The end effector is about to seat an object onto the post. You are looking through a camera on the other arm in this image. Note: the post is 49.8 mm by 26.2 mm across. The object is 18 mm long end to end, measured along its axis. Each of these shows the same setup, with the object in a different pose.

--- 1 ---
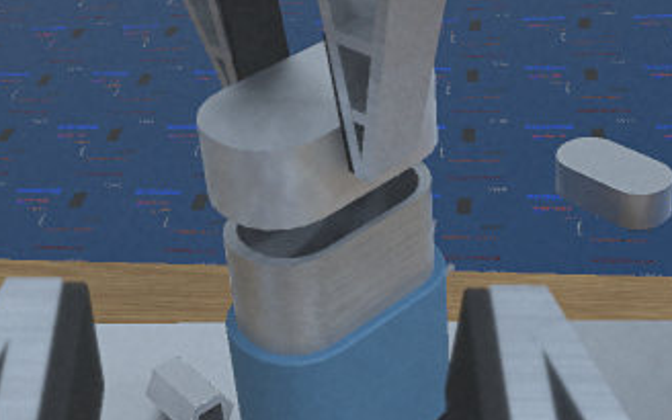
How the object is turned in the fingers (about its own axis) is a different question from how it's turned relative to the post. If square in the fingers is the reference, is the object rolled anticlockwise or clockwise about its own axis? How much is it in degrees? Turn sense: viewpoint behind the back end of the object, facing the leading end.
0°

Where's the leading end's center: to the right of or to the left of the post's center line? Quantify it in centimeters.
0.00 cm

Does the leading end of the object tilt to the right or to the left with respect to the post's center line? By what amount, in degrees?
0°

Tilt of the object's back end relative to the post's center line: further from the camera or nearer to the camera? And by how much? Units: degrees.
0°
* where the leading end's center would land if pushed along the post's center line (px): [329, 202]
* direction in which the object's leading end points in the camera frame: [0.11, 0.86, 0.49]

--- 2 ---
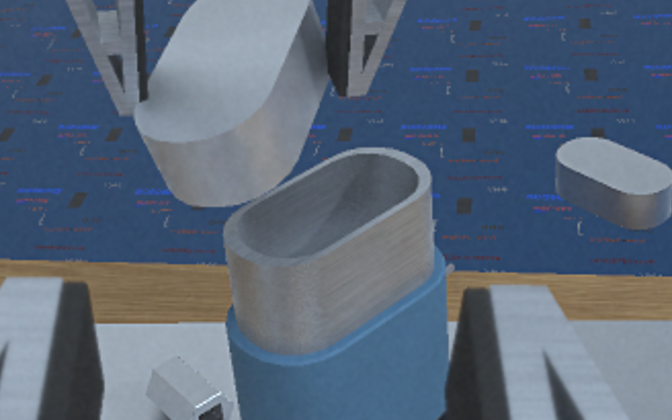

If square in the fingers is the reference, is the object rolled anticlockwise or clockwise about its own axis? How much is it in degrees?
clockwise, 28°

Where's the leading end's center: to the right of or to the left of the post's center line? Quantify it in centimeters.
left, 1.42 cm

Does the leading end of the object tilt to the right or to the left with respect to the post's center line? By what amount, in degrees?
right, 12°

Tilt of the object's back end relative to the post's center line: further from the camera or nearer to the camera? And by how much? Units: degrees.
nearer, 9°
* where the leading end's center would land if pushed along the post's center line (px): [261, 185]
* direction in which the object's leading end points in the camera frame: [0.32, 0.73, 0.60]

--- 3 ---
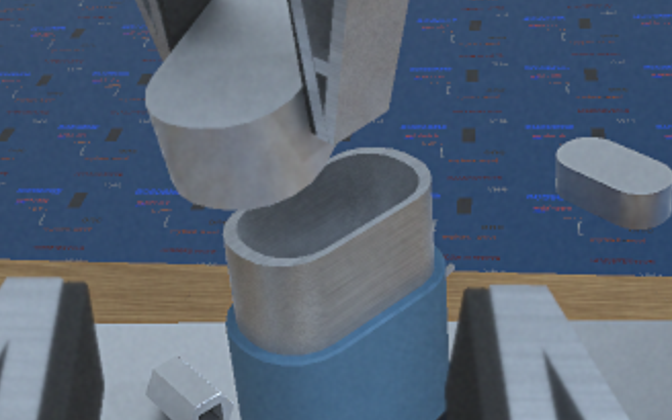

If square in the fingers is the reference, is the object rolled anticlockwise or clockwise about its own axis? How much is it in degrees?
anticlockwise, 26°

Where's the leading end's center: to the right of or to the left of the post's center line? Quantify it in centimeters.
left, 0.86 cm

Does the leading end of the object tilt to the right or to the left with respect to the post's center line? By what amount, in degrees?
right, 7°

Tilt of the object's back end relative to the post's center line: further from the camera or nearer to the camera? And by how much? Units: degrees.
nearer, 6°
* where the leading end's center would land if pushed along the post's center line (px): [292, 247]
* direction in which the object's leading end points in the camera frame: [0.22, 0.79, 0.57]

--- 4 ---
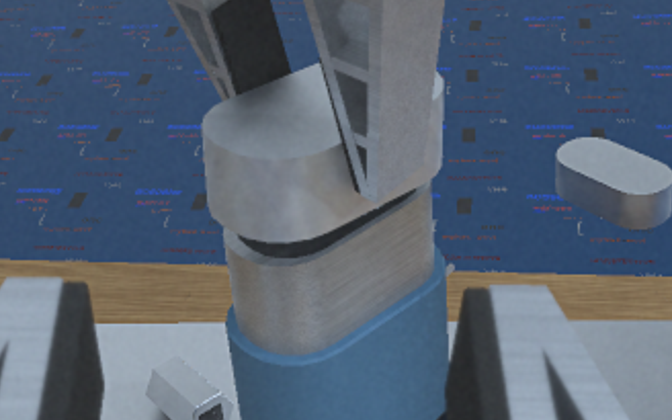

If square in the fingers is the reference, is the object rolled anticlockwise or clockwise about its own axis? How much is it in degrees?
0°

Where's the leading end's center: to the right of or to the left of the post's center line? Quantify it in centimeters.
right, 0.01 cm

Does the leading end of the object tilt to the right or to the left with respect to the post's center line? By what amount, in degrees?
left, 4°

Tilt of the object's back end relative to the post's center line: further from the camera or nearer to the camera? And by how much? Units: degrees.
further, 3°
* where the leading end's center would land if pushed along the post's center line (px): [330, 216]
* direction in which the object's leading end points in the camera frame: [0.05, 0.89, 0.46]

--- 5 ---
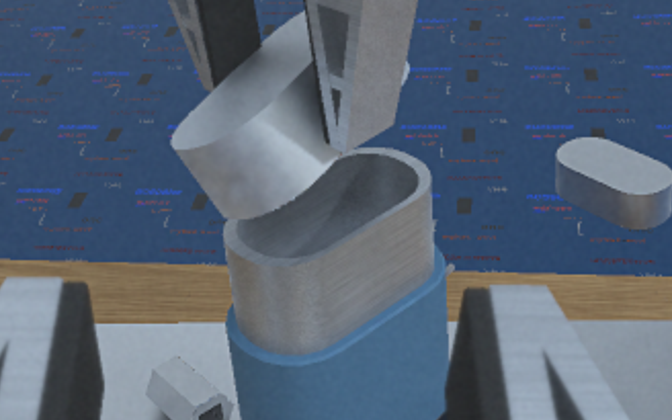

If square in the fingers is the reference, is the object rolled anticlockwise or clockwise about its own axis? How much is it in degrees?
anticlockwise, 10°

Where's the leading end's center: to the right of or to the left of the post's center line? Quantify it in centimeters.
left, 0.13 cm

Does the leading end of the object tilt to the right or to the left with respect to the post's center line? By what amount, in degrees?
right, 26°

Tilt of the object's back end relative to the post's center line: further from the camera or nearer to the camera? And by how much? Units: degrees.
further, 8°
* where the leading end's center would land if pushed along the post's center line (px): [322, 196]
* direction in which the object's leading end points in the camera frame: [0.54, 0.78, 0.31]

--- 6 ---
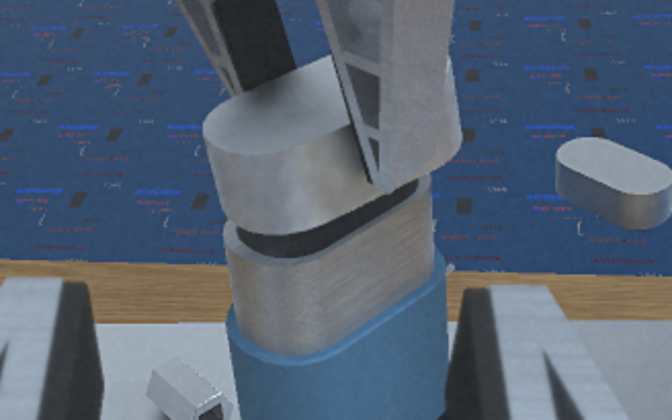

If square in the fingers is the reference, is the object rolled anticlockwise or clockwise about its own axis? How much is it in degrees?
clockwise, 10°

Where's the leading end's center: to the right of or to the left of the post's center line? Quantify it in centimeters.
right, 0.35 cm

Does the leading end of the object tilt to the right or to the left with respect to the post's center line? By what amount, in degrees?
right, 5°

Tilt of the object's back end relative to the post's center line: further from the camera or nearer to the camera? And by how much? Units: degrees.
further, 3°
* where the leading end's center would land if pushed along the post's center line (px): [346, 208]
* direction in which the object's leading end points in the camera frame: [0.21, 0.87, 0.45]

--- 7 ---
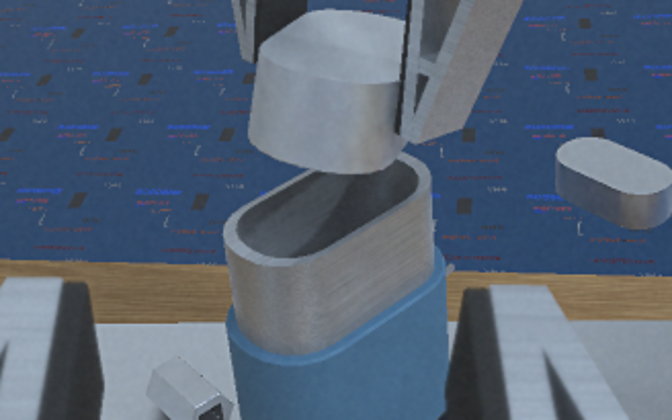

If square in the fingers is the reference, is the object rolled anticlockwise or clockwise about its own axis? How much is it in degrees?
anticlockwise, 31°

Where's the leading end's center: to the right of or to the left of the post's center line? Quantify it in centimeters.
right, 0.36 cm

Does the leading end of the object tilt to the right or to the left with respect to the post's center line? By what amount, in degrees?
left, 14°

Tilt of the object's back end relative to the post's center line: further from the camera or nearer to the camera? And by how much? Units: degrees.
further, 10°
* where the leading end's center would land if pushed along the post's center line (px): [344, 193]
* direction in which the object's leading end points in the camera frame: [-0.13, 0.93, 0.35]
